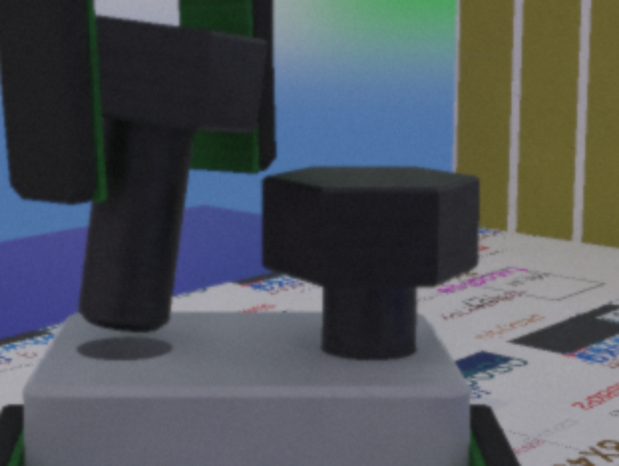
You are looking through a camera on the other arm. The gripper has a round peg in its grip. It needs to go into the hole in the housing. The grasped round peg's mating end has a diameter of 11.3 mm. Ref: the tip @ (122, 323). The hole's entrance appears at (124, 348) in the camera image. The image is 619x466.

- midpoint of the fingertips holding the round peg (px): (150, 183)
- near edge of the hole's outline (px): (125, 360)
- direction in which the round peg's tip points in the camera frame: [-0.14, 0.99, 0.10]
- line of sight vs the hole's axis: 76 deg
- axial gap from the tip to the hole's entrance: 2.3 mm
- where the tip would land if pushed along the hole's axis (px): (122, 342)
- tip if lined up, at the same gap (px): (124, 329)

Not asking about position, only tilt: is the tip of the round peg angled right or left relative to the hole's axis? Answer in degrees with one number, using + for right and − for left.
-8

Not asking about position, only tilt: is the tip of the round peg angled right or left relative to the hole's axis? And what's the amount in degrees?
8 deg left

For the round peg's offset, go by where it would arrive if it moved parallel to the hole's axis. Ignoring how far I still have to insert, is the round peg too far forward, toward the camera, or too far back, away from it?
It's too far back.

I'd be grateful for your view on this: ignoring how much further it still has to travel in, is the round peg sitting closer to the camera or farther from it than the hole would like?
farther
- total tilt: 8 deg
